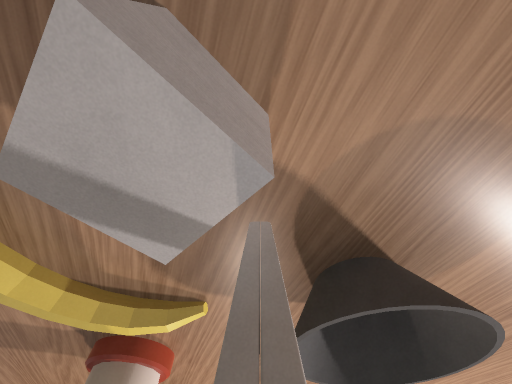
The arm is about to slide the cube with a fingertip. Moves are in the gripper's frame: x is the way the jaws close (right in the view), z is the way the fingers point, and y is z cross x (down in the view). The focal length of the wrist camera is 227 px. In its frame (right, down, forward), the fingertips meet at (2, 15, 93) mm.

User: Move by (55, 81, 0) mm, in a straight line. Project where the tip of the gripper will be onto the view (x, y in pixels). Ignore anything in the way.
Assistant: (349, 323)

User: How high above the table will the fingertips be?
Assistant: 37 mm

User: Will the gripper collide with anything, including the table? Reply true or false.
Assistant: true
